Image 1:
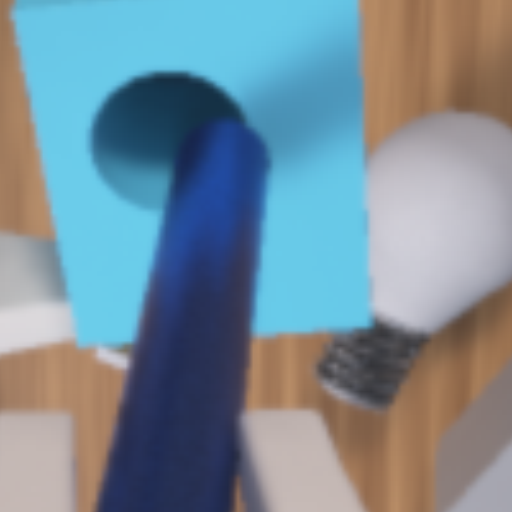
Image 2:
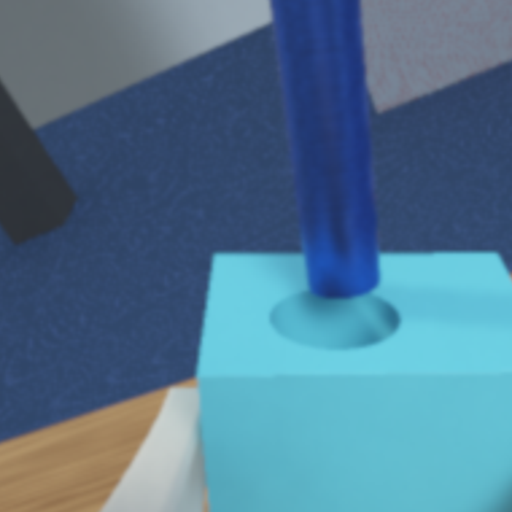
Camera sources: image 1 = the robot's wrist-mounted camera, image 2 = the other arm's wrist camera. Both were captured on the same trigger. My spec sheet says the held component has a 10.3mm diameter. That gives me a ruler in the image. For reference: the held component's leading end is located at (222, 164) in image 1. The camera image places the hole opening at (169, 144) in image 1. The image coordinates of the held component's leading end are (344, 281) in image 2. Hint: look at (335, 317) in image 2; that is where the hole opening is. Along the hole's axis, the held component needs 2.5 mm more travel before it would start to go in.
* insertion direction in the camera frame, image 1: [0.11, -0.67, 0.74]
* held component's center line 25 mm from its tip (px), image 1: (204, 272)
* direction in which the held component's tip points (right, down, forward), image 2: [0.11, 0.79, 0.61]
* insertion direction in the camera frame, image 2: [-0.02, 0.81, 0.58]

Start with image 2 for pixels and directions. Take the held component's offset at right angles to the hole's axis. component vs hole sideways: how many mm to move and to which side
1.1 mm, left

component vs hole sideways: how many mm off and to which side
1.1 mm, right

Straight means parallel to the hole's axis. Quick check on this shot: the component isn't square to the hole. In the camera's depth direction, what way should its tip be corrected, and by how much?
Toward the camera, 2°

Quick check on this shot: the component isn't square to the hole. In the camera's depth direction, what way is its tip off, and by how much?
Away from the camera, 2°

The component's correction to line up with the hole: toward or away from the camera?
Toward

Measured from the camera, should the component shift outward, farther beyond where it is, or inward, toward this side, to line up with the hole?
Inward
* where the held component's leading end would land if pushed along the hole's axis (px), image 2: (343, 297)
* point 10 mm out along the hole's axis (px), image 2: (337, 246)
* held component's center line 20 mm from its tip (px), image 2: (329, 135)

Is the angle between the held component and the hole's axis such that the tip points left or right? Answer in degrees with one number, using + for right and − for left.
7

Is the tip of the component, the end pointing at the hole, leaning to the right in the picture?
Yes
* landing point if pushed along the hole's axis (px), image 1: (223, 152)
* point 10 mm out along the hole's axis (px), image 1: (164, 193)

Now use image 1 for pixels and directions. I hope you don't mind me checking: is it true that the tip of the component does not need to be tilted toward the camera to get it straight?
No
